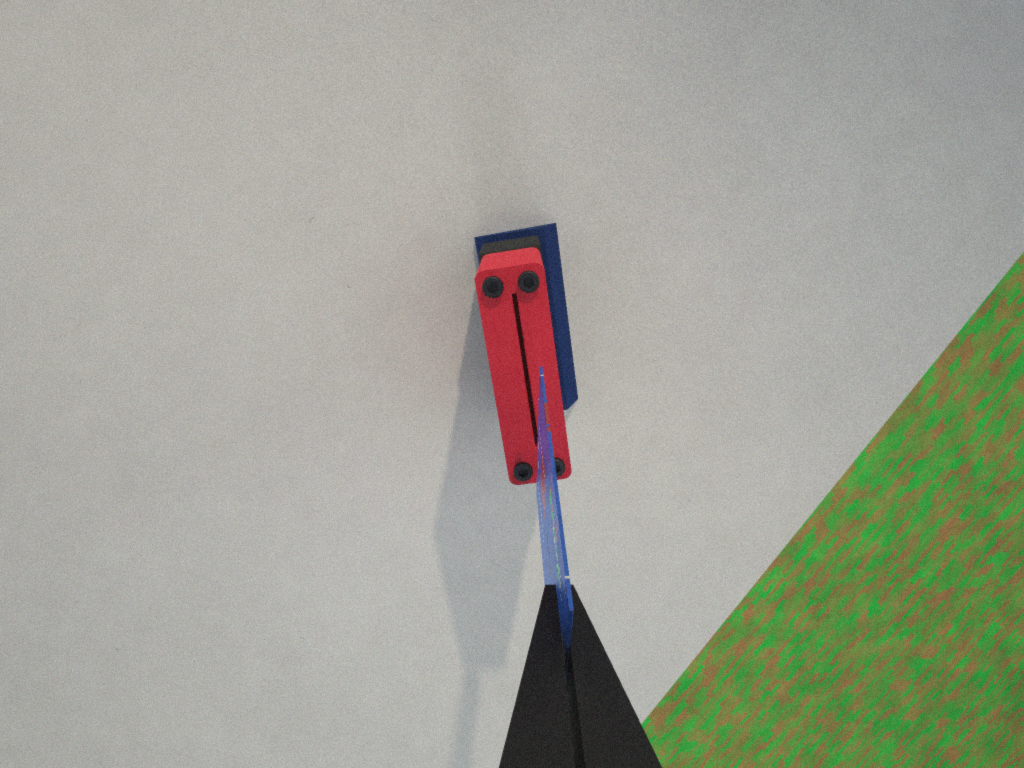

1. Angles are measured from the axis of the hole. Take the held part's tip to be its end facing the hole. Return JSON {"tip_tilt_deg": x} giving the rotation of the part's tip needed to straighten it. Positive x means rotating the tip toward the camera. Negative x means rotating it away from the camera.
{"tip_tilt_deg": -16}
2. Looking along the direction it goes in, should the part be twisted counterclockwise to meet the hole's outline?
Yes.
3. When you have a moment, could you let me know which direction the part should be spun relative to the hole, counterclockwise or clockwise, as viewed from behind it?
Counterclockwise
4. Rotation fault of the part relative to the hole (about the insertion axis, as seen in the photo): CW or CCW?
CW
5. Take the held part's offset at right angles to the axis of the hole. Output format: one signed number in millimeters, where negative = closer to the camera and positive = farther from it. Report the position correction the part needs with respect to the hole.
-18
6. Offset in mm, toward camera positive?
-18 mm
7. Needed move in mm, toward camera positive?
18 mm
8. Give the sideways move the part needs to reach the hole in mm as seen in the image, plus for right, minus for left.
-3 mm
